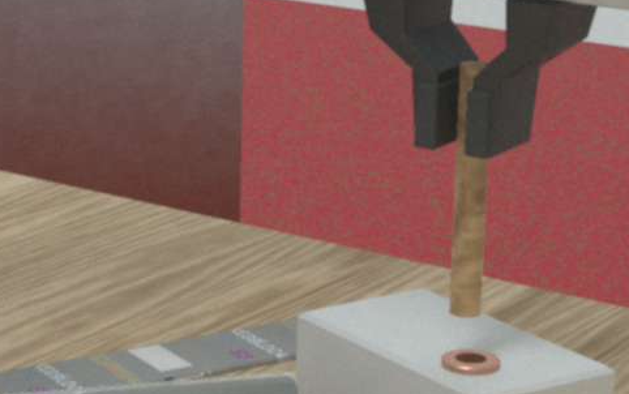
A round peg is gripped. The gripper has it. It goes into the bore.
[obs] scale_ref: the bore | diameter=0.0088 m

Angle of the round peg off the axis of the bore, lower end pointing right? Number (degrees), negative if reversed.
0
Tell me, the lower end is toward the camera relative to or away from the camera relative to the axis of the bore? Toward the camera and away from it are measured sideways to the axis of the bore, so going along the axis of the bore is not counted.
away
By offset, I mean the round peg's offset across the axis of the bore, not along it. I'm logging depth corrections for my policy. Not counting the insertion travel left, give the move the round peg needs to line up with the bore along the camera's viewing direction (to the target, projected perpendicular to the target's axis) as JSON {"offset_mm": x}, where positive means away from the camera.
{"offset_mm": -5.2}
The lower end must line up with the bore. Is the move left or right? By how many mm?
2.2 mm right
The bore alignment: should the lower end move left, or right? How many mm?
2.2 mm right
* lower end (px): (464,312)
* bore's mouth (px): (470,358)
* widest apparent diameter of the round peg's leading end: 31 px
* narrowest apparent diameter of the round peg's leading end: 10 px
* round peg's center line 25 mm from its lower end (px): (468,226)
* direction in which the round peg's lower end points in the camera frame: [0.01, 0.96, 0.26]
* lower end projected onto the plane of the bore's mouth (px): (463,351)
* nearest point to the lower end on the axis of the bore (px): (472,319)
